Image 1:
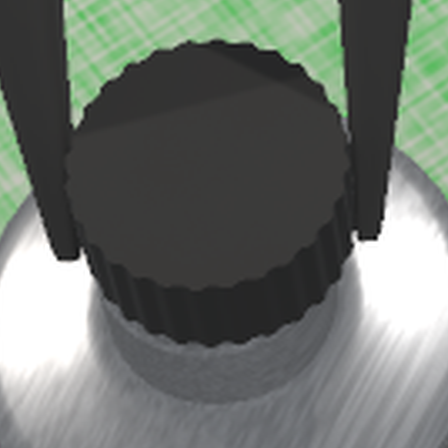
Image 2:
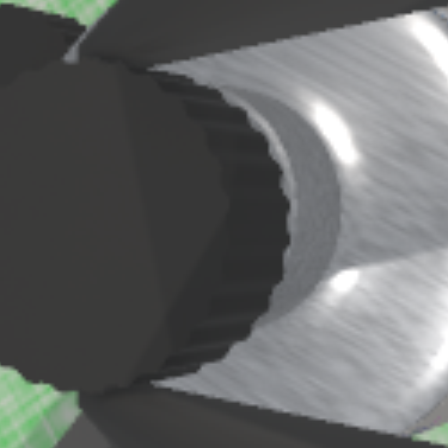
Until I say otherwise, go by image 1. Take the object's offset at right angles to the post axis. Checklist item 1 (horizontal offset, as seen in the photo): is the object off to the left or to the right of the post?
Right
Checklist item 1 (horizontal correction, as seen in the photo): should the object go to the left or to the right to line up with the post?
Left
